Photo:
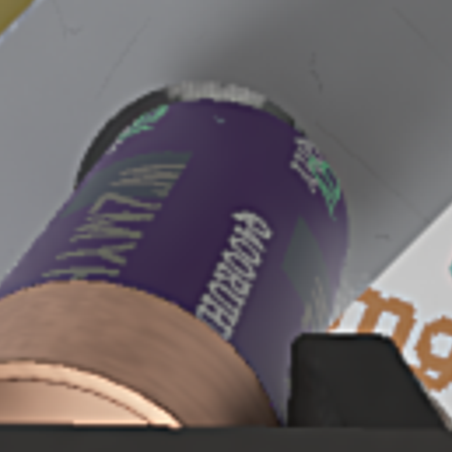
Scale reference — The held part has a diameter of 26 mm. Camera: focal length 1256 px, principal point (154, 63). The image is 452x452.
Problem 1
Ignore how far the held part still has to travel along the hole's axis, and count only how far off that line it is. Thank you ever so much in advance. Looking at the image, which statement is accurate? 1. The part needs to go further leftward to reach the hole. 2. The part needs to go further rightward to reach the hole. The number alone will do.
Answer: 1
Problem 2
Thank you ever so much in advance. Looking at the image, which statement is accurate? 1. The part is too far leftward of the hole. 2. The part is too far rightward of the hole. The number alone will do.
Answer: 2
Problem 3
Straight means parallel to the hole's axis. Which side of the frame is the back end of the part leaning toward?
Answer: Left
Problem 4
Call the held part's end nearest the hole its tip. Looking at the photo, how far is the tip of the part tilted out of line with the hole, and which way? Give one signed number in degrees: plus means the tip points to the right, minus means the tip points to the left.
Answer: 19°
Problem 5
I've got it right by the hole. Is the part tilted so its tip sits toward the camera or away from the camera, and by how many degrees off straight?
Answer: Tip toward the camera, 4°
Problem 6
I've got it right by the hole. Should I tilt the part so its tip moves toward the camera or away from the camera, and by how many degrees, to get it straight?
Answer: Tip away from the camera, 4°
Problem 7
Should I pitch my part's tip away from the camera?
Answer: Yes.
